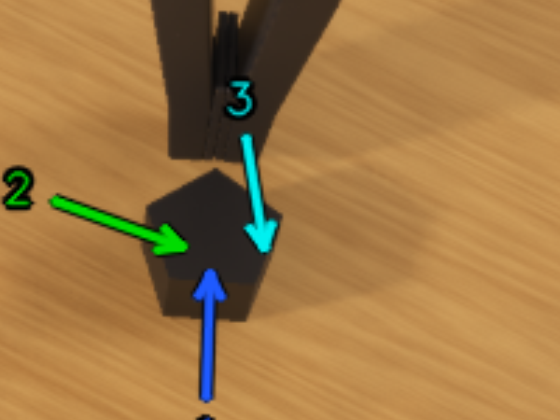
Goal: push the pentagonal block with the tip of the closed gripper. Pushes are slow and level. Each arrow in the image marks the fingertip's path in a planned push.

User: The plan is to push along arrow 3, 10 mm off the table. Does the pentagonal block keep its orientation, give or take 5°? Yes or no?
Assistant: No

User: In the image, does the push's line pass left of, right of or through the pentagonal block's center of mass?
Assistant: Right of it

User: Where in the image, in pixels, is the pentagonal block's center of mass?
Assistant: (210, 249)

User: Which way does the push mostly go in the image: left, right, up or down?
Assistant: down

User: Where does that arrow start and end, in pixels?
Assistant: From (246, 137) to (264, 247)
